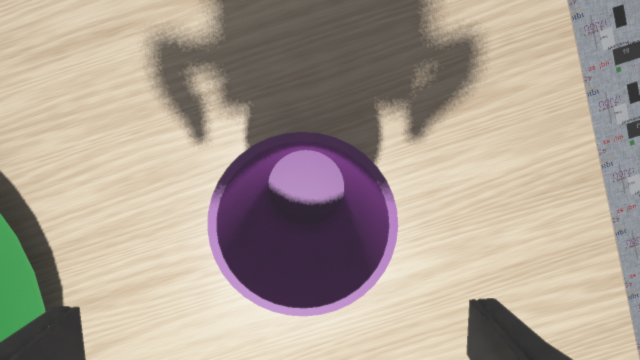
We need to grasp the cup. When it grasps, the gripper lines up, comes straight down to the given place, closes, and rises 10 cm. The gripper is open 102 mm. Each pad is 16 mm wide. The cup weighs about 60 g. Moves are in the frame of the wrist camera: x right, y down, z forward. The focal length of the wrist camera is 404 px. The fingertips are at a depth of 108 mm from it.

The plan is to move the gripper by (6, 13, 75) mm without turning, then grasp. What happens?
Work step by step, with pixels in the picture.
Open fingertips: (194, 299) and (419, 294)
Their height above the table: 68 mm
Way in: clear.
The fingers overlap it by 19 mm from their tips.
They meet a corner or a slope.
That's too steep for friction to hold.
Answer: It slips out as the fingers close.

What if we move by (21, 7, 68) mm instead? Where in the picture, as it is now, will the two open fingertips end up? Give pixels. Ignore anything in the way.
(223, 290) and (458, 286)

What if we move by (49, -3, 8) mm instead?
(271, 312) and (624, 305)
